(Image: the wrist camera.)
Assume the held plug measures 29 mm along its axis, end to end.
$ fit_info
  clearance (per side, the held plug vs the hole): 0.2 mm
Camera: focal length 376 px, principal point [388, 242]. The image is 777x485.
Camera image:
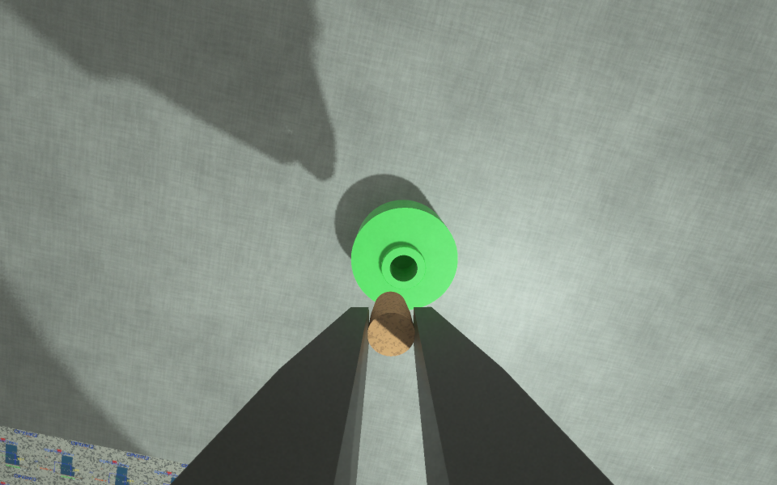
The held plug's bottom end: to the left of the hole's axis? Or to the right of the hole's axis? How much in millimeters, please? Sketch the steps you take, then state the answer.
Tip at [390, 306], hole at [403, 268]
Gap along the axis ≈ 75.5 mm
Pushed straight in, it lands at [390, 261]
Its miss has a component of 12.7 px left
Scale that way ≈ 1.46 px/mm
Offset = 12.7 / 1.46 = 8.7 mm
Answer: 8.7 mm left
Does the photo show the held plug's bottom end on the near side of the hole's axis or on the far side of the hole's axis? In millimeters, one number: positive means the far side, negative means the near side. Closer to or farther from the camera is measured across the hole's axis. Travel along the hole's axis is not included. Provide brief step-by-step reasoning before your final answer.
Tip at [390, 306], hole at [403, 268]
Gap along the axis ≈ 75.5 mm
Pushed straight in, it lands at [390, 261]
Its miss has a component of 7.6 px to the near side
Scale that way ≈ 1.4 px/mm
Offset = 7.6 / 1.4 = 5.4 mm
Answer: -5.4
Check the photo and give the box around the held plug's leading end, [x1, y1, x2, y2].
[374, 291, 406, 320]
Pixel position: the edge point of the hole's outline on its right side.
[417, 267]
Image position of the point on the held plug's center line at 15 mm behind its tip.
[390, 319]
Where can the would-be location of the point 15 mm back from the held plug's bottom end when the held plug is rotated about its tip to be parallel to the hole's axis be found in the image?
[390, 319]
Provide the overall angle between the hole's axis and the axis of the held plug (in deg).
1
